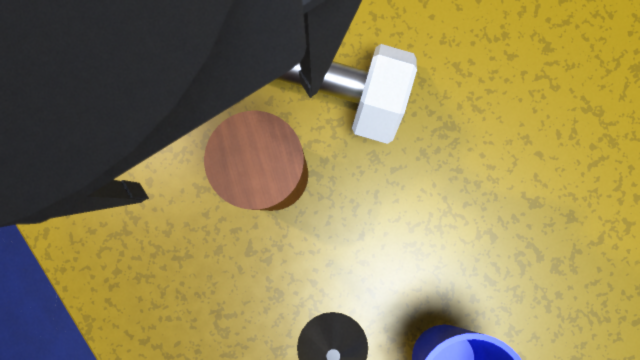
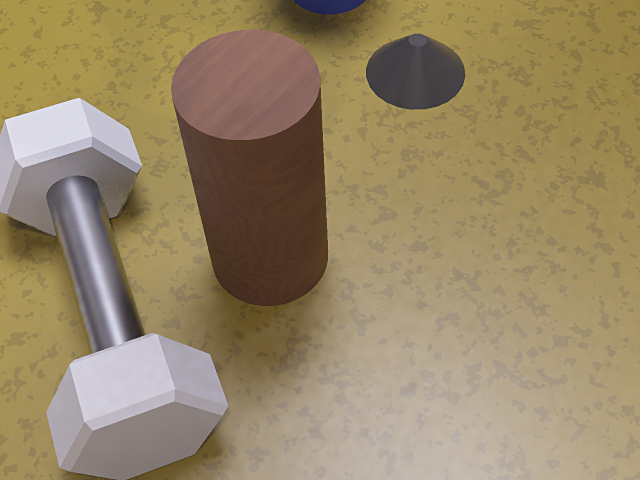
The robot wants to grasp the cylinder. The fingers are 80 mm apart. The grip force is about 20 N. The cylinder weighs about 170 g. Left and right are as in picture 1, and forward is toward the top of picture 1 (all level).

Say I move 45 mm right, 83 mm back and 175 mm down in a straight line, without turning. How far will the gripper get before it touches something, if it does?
All the way
